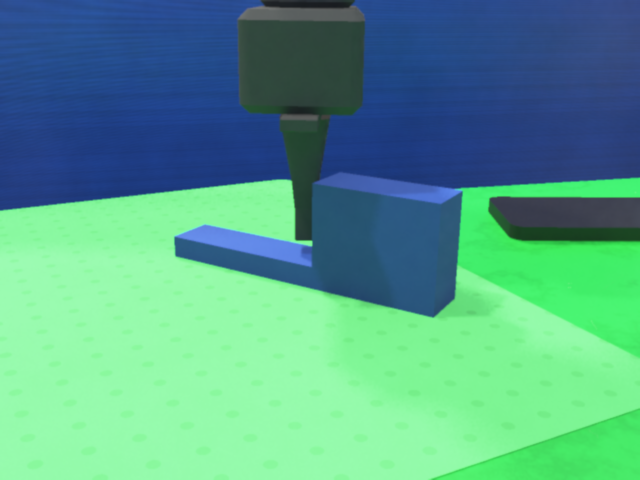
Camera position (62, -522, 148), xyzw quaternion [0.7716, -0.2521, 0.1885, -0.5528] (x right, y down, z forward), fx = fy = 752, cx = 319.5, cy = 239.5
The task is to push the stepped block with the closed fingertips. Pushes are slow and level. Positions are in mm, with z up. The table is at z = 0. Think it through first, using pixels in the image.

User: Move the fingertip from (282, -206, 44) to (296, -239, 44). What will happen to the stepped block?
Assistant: Center of mass: (352, 244)
Path: (293, 195) to (353, 205)
The line of the push goes through the center of mass.
That leaves almost no lever to turn it.
Answer: It slides along with almost no turn.
